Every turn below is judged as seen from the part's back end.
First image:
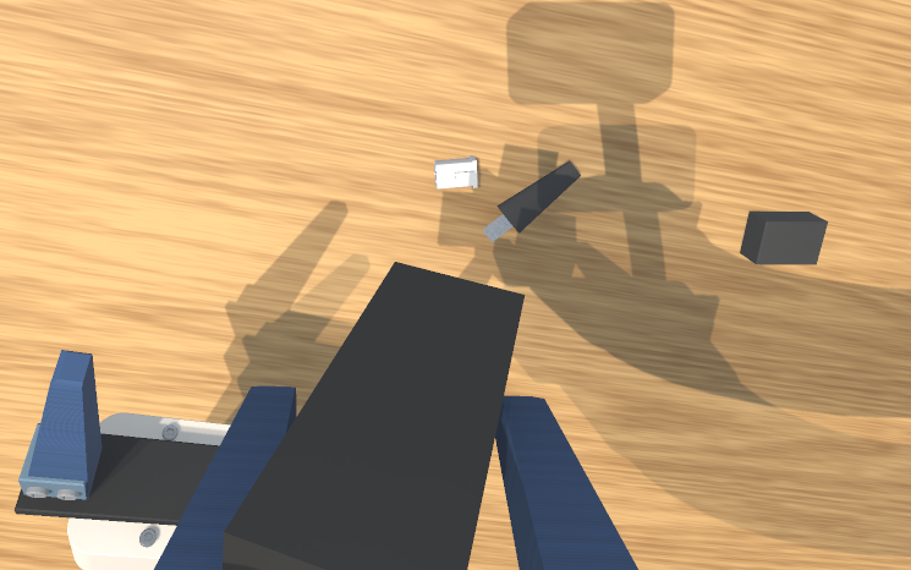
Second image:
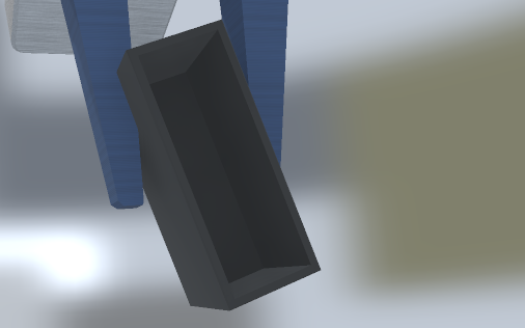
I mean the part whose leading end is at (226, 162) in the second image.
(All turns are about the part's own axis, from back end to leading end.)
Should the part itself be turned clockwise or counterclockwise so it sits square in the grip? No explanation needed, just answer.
counterclockwise
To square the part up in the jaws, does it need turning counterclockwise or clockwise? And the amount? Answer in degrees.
counterclockwise, 17 deg
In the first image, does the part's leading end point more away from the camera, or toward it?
away
